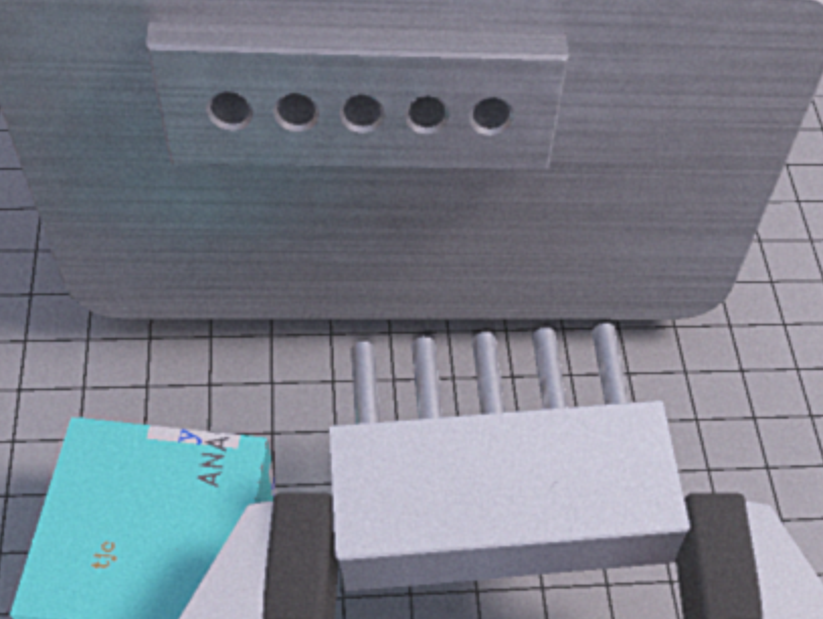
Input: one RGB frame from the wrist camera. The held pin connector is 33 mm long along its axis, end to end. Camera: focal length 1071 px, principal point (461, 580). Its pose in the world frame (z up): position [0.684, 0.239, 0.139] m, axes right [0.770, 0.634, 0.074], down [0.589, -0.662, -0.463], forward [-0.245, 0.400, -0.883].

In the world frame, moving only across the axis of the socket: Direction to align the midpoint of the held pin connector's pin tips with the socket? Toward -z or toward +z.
+z
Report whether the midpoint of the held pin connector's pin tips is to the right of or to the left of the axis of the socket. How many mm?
13.6 mm right
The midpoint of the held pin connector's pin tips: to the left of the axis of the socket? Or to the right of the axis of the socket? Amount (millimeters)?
13.6 mm right
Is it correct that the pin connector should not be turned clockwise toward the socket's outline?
No
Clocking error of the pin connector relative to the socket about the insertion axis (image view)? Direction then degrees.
CCW 4 deg
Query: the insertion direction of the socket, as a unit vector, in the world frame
[-0.68, 0.73, 0.00]
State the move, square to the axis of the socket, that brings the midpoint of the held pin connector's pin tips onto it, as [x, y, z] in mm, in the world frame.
[-11.3, -10.6, 19.6]
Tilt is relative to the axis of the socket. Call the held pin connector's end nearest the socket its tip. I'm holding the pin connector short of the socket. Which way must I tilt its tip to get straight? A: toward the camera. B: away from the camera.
B
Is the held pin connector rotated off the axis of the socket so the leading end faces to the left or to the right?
left
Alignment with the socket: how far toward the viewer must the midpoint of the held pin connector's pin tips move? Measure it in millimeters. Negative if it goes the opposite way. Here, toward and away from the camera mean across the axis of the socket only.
+21.0
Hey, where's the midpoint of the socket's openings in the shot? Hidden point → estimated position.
(362, 113)
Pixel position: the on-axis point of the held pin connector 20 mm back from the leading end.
(500, 469)
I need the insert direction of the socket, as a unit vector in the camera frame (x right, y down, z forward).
[-0.06, -0.89, 0.46]
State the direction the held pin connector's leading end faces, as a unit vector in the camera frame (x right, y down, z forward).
[-0.10, -0.90, 0.43]
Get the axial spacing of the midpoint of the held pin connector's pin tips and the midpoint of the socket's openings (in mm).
19.0
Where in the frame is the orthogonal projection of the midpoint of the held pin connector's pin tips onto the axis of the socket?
(365, 227)
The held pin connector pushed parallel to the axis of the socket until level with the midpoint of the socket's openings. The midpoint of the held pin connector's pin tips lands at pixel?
(473, 234)
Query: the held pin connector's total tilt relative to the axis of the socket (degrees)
3
